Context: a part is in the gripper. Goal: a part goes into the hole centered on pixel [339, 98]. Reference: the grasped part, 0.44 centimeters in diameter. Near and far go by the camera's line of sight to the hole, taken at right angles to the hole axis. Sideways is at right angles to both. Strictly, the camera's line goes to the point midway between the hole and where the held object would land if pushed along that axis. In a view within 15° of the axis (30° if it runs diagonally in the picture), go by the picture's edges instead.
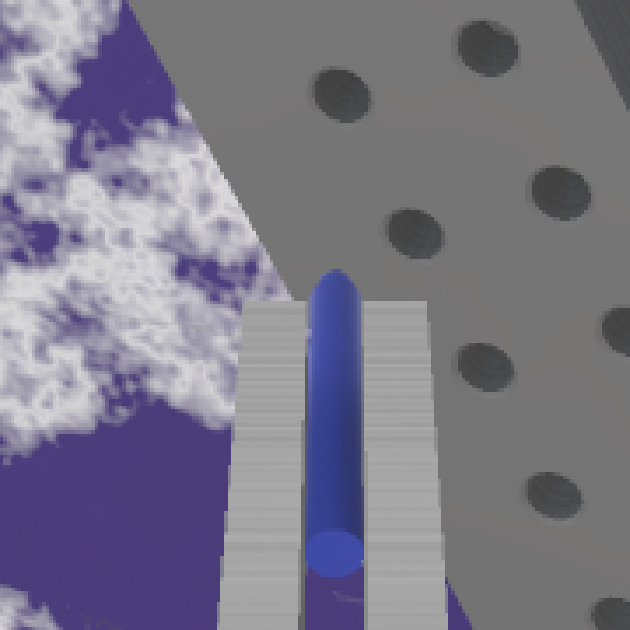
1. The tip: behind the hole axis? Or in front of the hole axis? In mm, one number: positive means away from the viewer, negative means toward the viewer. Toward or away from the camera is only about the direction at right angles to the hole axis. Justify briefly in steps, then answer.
Tip at (335, 282), hole at (339, 98)
Gap along the axis ≈ 17.5 mm
Pushed straight in, it lands at (393, 180)
Its miss has a component of 41.5 px away from the viewer
Scale that way ≈ 8.66 px/mm
Offset = 41.5 / 8.66 = 4.8 mm
So: 4.8
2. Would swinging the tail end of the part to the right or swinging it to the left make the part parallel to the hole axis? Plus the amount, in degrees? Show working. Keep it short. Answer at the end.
Tip at (335, 282)
30 mm back along its center line: (334, 508)
If it were straight, that would be at (210, 504)
The difference has a component of 107.1 px to the right
At about 13.44 px/mm, that's 107.1 / 13.44 = 8.0 mm
Its tail end leans asin(8.0 / 30) = 15° that way, so its tip points to the left
So: 15° left
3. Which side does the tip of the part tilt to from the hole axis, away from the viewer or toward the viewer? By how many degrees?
10° away
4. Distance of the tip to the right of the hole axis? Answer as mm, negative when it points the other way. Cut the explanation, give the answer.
8.3
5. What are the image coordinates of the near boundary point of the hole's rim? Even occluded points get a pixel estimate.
(352, 77)
